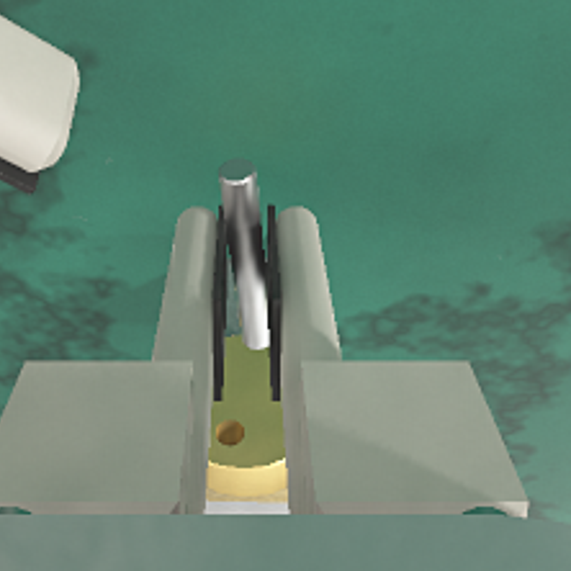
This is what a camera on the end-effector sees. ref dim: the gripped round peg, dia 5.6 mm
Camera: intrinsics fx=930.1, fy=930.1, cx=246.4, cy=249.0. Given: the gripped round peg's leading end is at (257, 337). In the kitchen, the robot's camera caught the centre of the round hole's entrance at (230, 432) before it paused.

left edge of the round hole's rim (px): (215, 434)
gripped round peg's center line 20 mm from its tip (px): (248, 264)
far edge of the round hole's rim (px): (229, 419)
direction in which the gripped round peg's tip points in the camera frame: [0.08, 0.67, 0.74]
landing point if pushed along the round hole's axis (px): (262, 421)
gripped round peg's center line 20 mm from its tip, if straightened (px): (252, 265)

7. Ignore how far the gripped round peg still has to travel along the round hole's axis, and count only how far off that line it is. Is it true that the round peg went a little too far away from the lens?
Yes

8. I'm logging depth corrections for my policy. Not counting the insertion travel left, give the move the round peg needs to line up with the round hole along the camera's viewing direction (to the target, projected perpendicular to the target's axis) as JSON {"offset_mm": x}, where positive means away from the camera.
{"offset_mm": -1.8}

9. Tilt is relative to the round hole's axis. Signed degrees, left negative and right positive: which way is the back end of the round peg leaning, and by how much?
-2.0°
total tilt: 2.4°
